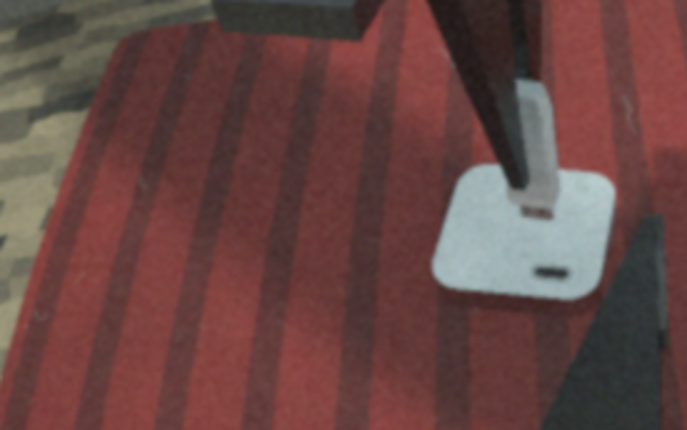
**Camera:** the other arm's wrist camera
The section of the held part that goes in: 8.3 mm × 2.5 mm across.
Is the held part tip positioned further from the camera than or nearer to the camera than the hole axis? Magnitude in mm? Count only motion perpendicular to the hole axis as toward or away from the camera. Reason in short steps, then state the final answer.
Tip at [537, 215], hole at [551, 272]
Gap along the axis ≈ 22.6 mm
Pushed straight in, it lands at [545, 272]
Its miss has a component of 1.2 px further from the camera
Scale that way ≈ 3.1 px/mm
Offset = 1.2 / 3.1 = 0.4 mm
Answer: 0.4 mm further
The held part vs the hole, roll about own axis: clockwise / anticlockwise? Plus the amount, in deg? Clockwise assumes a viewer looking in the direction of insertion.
4° clockwise
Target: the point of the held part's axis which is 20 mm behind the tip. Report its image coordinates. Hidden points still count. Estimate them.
[529, 158]
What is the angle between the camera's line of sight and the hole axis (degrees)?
37
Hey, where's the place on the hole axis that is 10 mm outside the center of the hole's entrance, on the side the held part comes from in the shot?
[548, 248]
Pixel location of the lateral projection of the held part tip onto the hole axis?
[543, 216]
